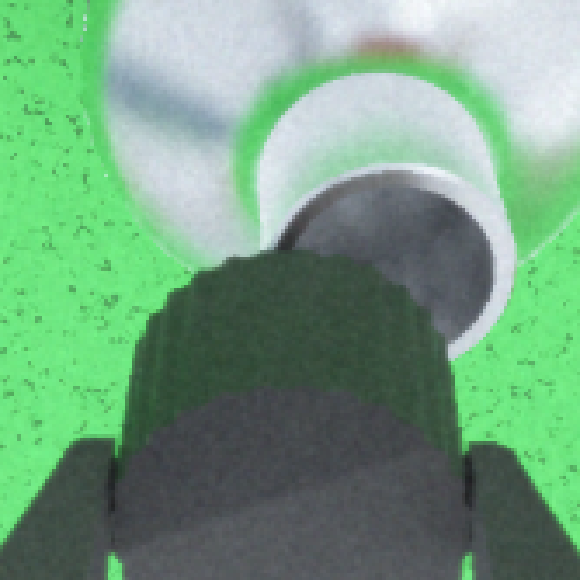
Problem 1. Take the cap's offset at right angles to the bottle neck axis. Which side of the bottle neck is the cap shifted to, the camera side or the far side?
The far side, 4.4 mm.
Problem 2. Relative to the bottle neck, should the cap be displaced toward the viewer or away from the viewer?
Toward the viewer
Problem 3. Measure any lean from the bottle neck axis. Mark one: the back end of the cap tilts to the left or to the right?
left
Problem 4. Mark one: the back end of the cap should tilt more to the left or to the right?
right
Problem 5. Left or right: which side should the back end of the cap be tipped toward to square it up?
Right
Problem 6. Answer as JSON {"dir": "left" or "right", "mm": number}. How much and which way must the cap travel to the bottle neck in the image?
{"dir": "right", "mm": 9.8}
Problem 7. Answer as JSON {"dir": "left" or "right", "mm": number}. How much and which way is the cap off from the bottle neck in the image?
{"dir": "left", "mm": 9.8}
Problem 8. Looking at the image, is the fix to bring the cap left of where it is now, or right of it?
The fix is to bring it right.
